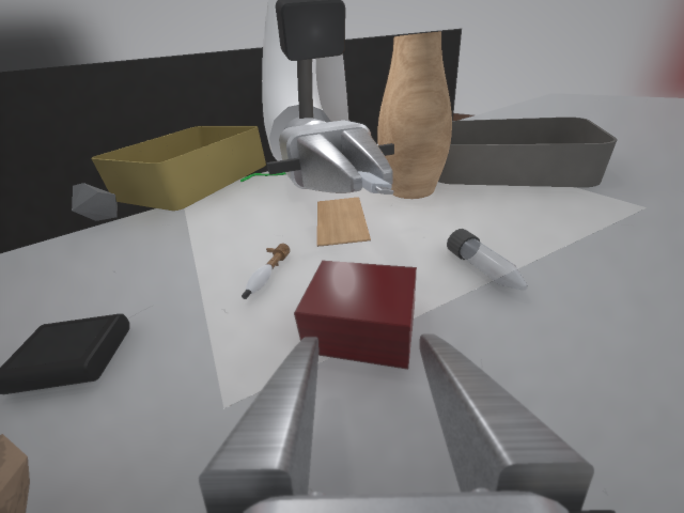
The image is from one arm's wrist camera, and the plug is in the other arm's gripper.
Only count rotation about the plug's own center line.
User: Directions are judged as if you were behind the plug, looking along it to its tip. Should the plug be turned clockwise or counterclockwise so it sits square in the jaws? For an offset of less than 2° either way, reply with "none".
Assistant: clockwise
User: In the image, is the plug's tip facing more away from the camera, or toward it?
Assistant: toward
